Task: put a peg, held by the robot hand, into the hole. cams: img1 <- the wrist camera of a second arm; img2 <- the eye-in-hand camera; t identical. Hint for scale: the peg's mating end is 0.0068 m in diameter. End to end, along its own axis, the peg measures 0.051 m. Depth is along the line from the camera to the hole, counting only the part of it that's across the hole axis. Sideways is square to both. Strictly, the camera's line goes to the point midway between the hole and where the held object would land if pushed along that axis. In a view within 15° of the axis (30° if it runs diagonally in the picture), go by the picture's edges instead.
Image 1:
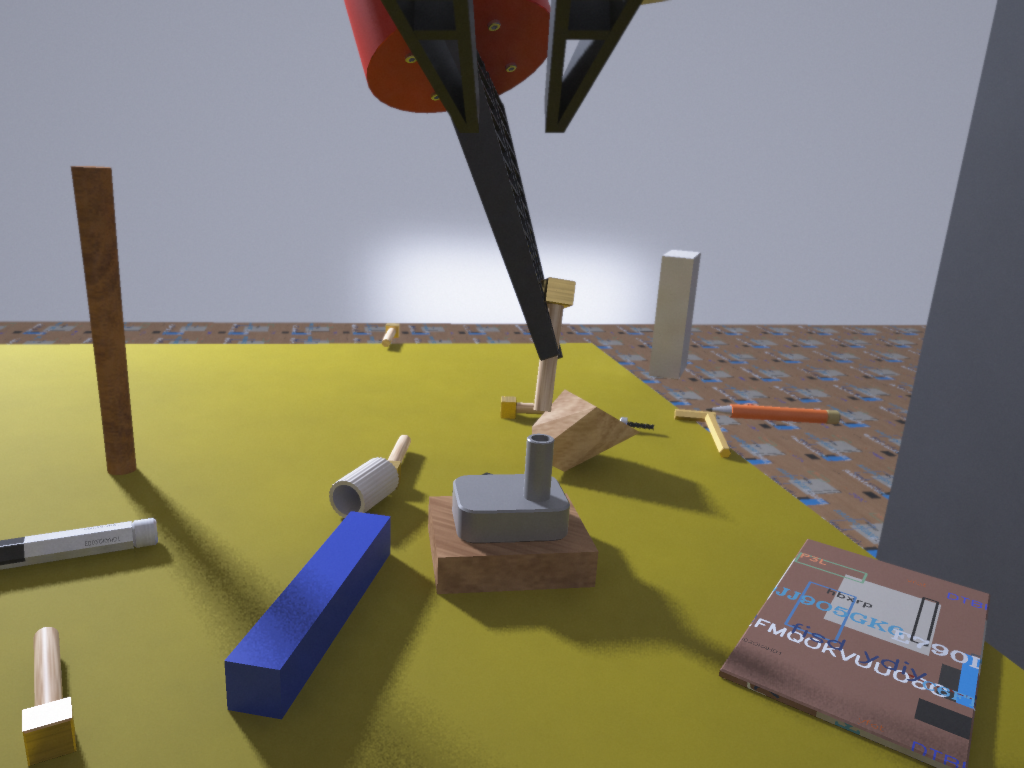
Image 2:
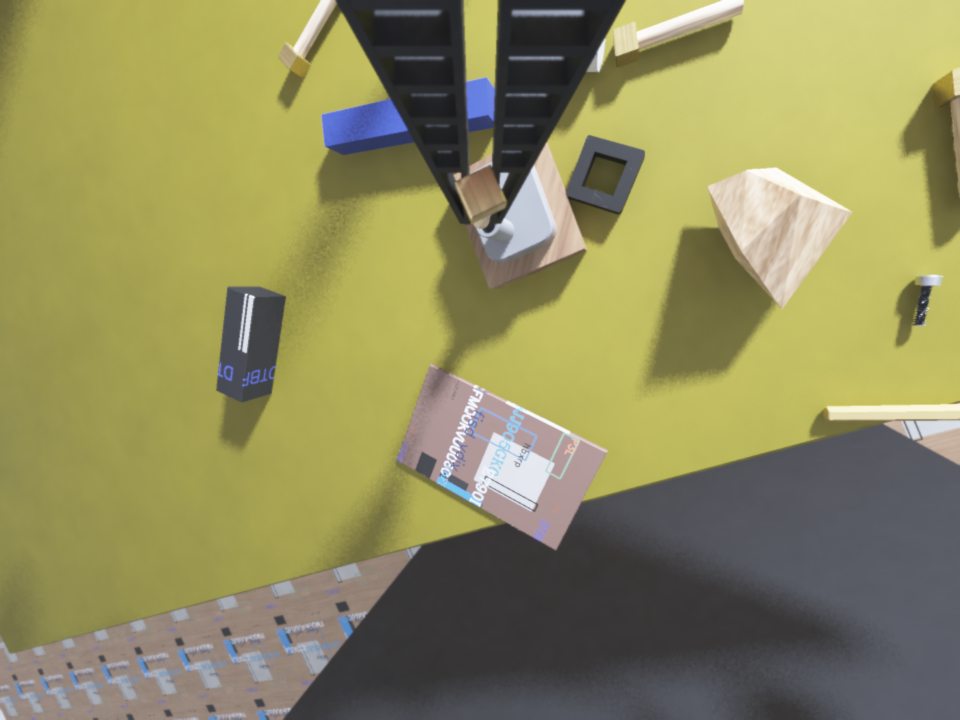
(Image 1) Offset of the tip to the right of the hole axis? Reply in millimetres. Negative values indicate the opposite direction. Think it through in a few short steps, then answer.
Tip at (542, 411), hole at (540, 438)
Gap along the axis ≈ 10.8 mm
Pushed straight in, it lands at (540, 437)
Its miss has a component of 0.4 px to the left
Scale that way ≈ 2.58 px/mm
Offset = 0.4 / 2.58 = 0.2 mm
Final answer: -0.2
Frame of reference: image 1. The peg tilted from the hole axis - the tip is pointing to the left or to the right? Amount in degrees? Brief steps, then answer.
Tip at (542, 411)
50 mm back along its center line: (557, 282)
If it were straight, that would be at (551, 281)
The difference has a component of 6.9 px to the right
At about 2.66 px/mm, that's 6.9 / 2.66 = 2.6 mm
Its back end leans asin(2.6 / 50) = 3° that way, so its tip points to the left
Final answer: Left, 3 degrees
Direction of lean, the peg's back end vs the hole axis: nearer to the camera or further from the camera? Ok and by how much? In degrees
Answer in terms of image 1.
Further, 19 degrees
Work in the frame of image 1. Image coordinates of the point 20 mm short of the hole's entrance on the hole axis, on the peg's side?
(544, 389)
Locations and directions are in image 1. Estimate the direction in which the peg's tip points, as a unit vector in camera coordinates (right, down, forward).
[-0.12, 0.99, -0.03]
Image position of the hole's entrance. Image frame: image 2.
(487, 224)
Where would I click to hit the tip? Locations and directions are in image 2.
(480, 219)
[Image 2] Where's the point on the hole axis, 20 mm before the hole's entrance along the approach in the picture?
(470, 217)
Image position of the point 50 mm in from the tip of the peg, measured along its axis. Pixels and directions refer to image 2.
(480, 192)
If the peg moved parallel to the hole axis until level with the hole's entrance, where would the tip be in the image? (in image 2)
(489, 223)
